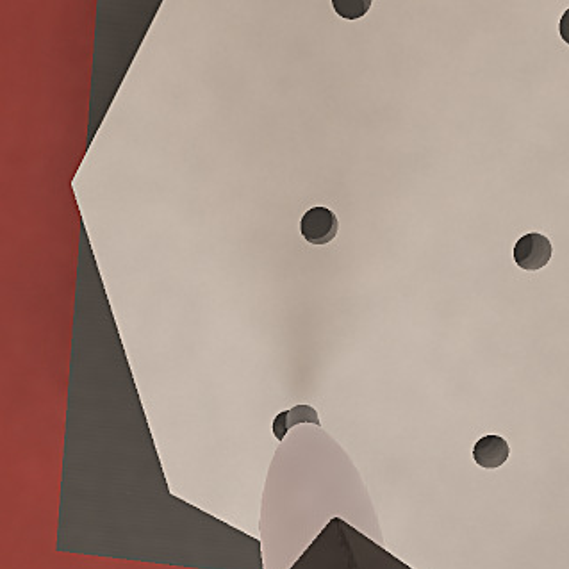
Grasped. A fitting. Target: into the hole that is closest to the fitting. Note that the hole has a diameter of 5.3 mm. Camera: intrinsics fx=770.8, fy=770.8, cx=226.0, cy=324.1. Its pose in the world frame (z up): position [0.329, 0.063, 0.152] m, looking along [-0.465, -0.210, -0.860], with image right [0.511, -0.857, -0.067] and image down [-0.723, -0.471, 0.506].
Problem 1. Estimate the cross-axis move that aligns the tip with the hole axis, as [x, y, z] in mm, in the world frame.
[-3.0, -0.1, 0.9]

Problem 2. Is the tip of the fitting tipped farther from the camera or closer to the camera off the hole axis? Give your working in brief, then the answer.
Tip at x=302, y=418
20 mm back along its center line: x=313, y=490
If it were straight, that would be at x=312, y=476
The difference has a component of 14.5 px farther from the camera
At about 7.86 px/mm, that's 14.5 / 7.86 = 1.8 mm
Its tail end leans asin(1.8 / 20) = 5° that way, so its tip points closer to the camera
Answer: closer

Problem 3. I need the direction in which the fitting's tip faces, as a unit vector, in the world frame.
[-0.20, -0.08, -0.98]

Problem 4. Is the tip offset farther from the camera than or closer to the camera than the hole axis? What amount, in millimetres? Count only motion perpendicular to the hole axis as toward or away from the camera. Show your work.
Tip at x=302, y=418, hole at x=290, y=427
Gap along the axis ≈ 4.0 mm
Pushed straight in, it lands at x=300, y=409
Its miss has a component of 15.7 px closer to the camera
Scale that way ≈ 6.38 px/mm
Offset = 15.7 / 6.38 = 2.5 mm
Answer: 2.5 mm closer

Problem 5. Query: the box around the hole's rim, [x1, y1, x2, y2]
[272, 410, 307, 443]

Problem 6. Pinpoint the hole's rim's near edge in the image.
x=287, y=410

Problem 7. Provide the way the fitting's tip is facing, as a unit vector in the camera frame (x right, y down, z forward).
[0.03, -0.31, 0.95]

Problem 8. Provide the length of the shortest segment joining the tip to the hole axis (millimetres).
3.1
